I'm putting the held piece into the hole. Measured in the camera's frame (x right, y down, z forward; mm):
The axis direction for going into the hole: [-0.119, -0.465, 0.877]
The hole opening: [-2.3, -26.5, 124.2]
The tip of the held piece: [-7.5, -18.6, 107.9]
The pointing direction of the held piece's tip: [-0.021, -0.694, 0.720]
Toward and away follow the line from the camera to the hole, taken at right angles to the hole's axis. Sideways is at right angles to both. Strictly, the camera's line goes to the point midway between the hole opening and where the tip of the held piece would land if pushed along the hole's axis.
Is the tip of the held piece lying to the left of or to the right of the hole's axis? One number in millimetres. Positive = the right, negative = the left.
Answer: -6.9
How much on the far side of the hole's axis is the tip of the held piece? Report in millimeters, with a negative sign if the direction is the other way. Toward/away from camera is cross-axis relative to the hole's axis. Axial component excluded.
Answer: -2.5
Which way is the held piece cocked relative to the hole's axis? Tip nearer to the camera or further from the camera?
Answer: nearer
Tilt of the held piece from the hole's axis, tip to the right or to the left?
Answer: right
